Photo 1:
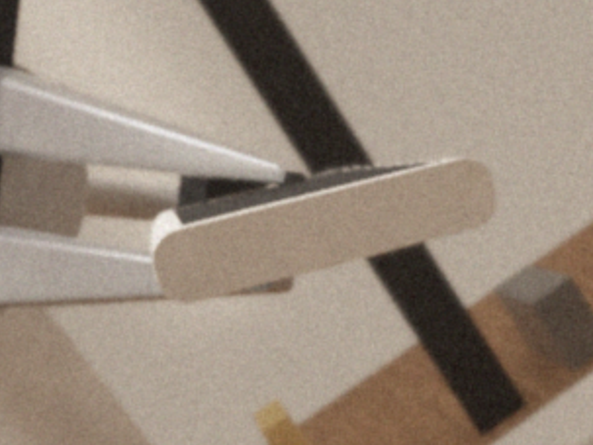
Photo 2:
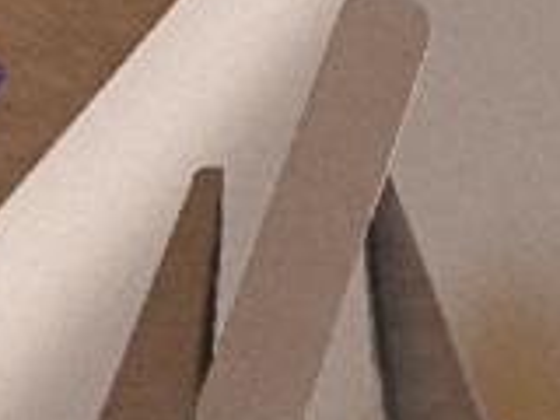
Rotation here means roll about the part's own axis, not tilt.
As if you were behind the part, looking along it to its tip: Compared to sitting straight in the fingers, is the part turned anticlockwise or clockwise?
Clockwise

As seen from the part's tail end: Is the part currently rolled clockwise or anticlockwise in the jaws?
Clockwise

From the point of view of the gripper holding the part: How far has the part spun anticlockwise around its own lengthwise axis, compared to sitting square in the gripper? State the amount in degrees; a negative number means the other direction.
-21
